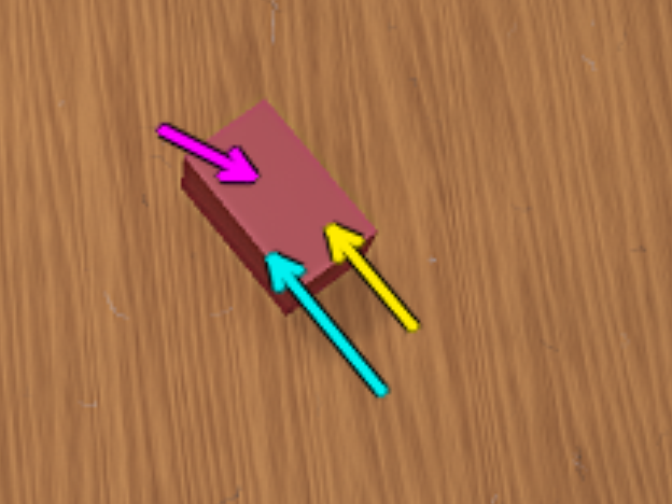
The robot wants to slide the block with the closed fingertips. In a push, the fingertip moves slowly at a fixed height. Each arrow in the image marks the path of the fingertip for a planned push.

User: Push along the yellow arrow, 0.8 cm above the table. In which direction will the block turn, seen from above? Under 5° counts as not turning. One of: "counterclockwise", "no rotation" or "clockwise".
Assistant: counterclockwise
